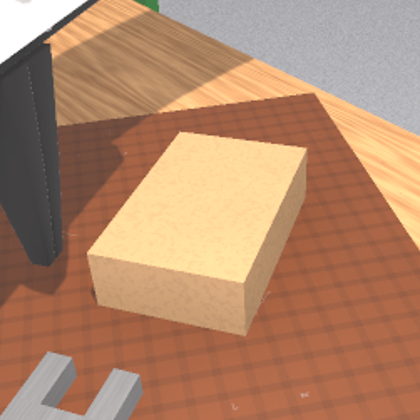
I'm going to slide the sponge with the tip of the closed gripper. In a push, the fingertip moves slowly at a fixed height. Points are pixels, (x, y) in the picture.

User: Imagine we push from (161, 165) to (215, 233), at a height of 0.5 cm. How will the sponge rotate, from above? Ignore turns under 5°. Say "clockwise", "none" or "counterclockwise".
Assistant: clockwise
